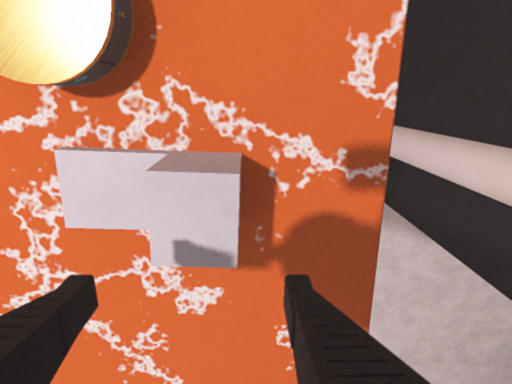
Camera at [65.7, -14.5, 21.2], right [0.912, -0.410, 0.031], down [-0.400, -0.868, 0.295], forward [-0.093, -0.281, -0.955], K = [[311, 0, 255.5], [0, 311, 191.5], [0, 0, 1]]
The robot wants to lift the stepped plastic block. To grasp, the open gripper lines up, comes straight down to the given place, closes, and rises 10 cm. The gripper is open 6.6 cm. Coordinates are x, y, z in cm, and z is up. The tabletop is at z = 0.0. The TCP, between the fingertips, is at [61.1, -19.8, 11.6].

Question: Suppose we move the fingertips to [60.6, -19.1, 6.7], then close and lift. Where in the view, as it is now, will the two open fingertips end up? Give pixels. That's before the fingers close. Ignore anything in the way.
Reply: [125, 225] and [257, 226]

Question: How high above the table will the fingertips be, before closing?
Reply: 6.7 cm

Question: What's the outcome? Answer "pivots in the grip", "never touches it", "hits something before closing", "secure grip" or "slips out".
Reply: never touches it

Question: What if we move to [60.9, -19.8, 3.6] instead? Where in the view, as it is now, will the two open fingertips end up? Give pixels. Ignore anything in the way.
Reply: [154, 212] and [264, 213]

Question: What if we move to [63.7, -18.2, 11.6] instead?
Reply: [138, 227] and [335, 228]

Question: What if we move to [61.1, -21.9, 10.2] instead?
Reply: [142, 310] and [299, 309]

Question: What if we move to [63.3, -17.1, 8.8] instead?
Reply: [138, 178] and [298, 180]
